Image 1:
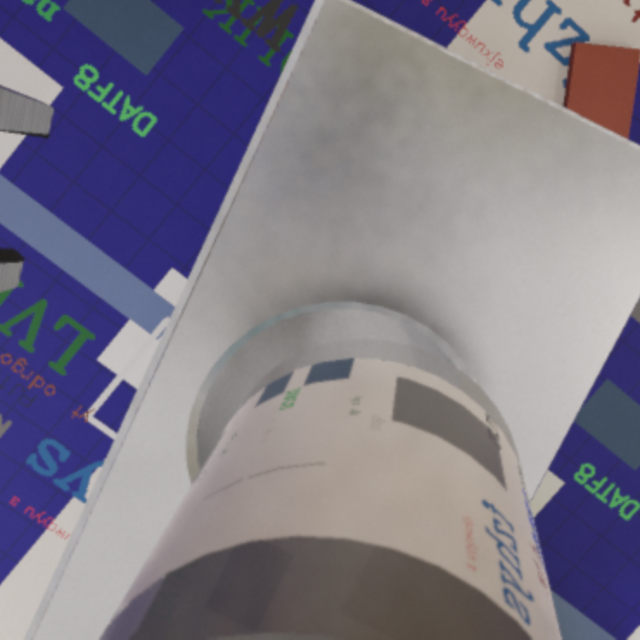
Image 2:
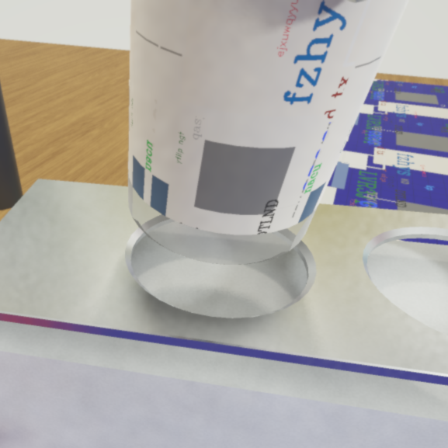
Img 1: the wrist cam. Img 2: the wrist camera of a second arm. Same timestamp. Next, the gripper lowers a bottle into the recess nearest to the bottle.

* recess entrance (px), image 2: (218, 252)
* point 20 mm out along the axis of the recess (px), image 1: (343, 494)
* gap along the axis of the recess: 15.5 mm
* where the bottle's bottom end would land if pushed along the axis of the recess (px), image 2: (211, 244)
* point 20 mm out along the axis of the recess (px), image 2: (225, 201)
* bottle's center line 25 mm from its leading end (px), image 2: (231, 136)
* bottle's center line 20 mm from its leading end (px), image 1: (360, 534)
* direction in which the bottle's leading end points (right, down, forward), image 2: [-0.03, 0.67, 0.74]
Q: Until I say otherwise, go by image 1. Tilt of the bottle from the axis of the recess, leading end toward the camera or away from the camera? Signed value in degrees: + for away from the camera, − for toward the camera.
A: 1
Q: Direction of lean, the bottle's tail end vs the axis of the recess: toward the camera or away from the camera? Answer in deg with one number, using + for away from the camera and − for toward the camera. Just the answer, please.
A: -1
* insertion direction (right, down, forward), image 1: [-0.07, -0.17, 0.98]
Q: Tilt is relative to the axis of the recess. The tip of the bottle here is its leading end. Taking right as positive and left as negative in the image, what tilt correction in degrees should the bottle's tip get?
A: -9°
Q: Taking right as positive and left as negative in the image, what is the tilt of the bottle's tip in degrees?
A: 9°
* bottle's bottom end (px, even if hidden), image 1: (369, 479)
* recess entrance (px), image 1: (339, 448)
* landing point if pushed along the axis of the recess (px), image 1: (363, 445)
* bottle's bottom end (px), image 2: (216, 206)
